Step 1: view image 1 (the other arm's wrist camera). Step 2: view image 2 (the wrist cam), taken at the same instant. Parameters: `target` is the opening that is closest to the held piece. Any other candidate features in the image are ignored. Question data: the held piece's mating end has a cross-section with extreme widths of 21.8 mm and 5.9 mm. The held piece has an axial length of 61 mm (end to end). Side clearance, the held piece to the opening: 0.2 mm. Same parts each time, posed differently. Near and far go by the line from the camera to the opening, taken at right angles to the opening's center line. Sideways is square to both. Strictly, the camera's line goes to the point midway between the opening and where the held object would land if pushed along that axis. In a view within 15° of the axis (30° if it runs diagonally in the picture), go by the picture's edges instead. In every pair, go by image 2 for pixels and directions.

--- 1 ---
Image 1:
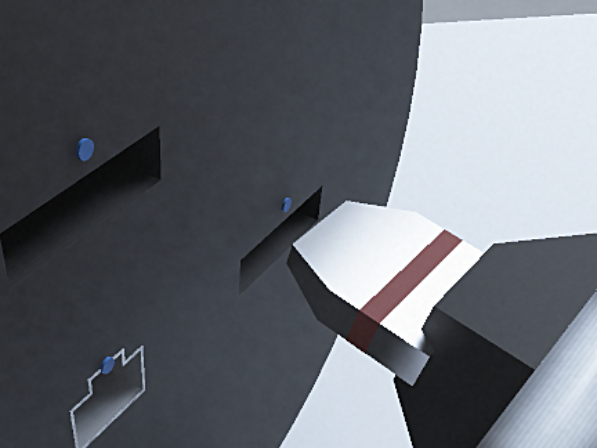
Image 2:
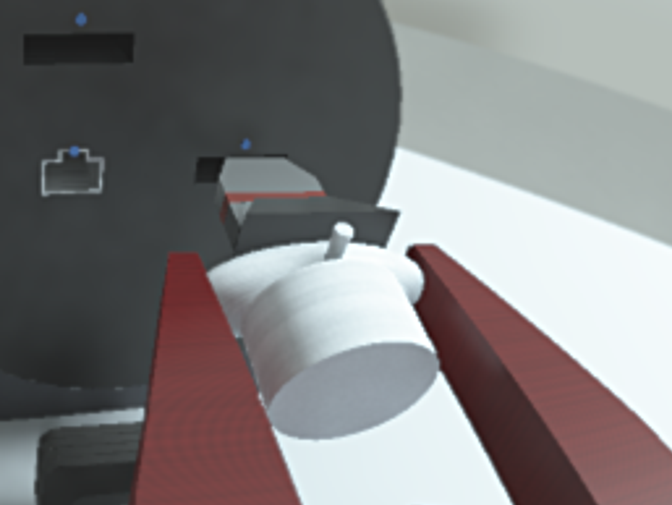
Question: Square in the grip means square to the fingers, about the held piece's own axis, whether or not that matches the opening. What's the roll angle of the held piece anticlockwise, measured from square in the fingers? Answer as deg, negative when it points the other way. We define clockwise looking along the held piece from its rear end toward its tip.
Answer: 0
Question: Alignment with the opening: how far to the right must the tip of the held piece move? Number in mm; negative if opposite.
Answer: -3
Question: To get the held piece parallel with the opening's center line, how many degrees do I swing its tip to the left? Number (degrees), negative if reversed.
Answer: 10
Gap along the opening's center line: 5 mm

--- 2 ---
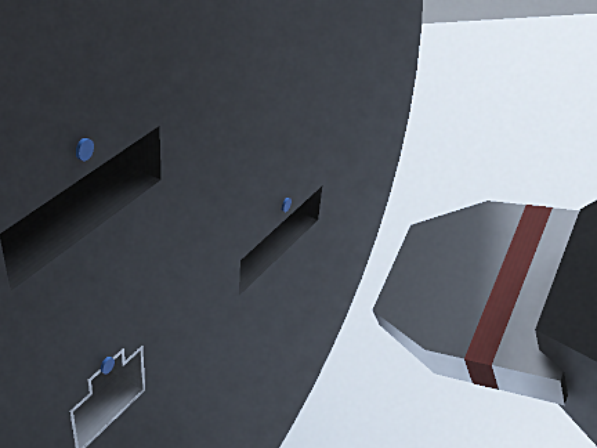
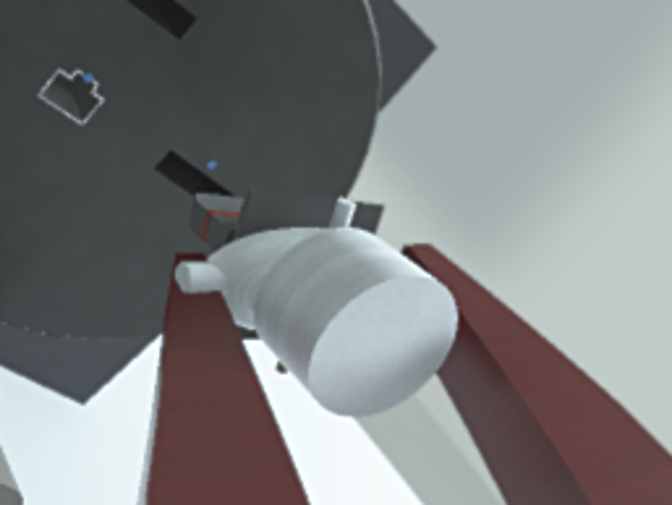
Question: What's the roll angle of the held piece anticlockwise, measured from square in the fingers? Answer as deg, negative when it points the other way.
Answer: -10
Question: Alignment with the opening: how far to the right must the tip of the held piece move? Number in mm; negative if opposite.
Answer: -3
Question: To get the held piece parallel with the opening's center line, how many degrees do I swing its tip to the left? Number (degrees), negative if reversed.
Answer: -13
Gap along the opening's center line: 19 mm

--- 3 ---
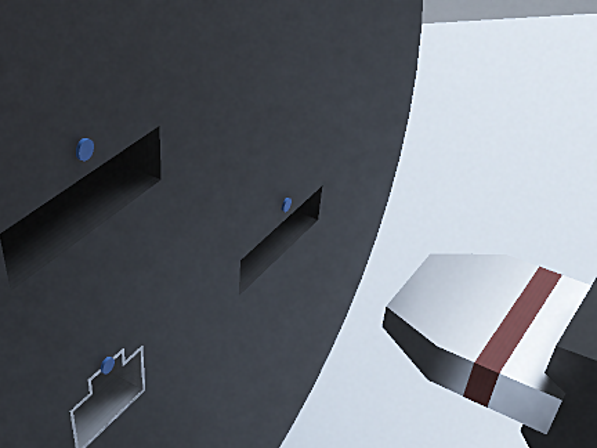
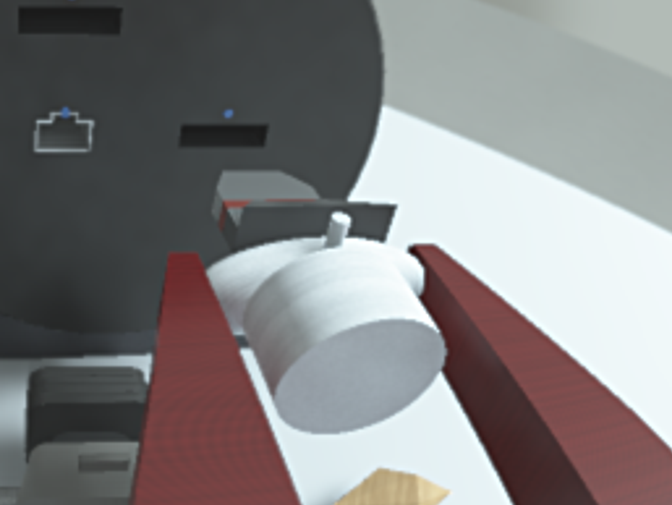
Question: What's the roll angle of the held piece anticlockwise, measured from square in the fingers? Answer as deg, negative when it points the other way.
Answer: 0
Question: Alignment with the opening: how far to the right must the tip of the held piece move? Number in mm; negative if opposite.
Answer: 0
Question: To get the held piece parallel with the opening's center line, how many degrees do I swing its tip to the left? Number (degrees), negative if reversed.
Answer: 0
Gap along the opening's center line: 19 mm
